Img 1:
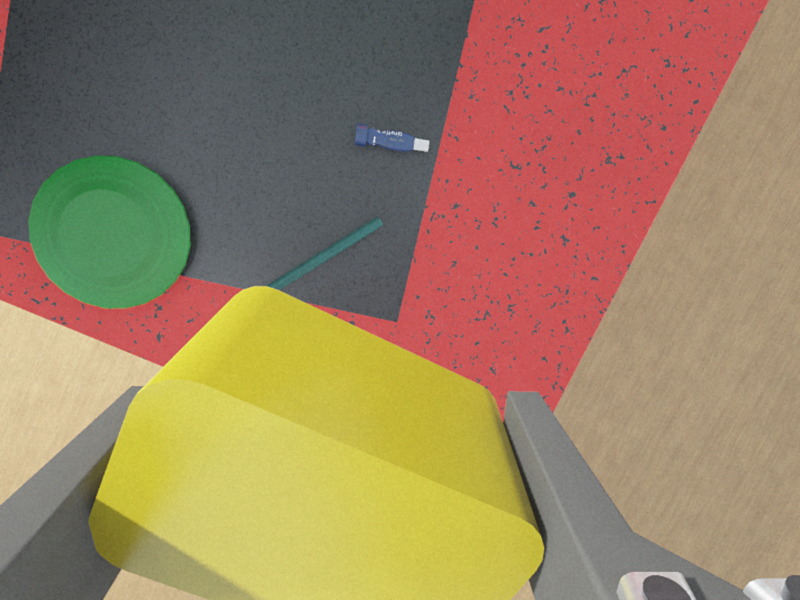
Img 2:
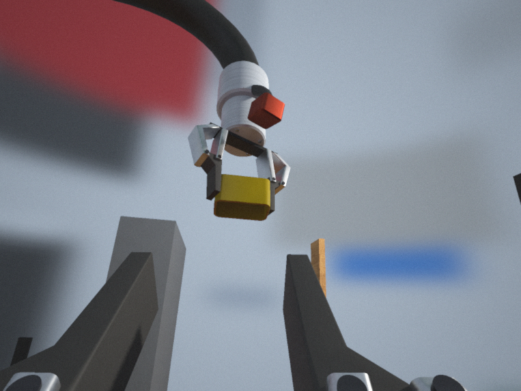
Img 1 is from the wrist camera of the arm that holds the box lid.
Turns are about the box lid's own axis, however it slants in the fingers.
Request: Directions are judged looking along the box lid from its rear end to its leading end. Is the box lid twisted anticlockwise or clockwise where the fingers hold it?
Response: Clockwise
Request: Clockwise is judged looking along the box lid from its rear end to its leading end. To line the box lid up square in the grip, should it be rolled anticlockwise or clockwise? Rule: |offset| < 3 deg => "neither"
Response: Anticlockwise
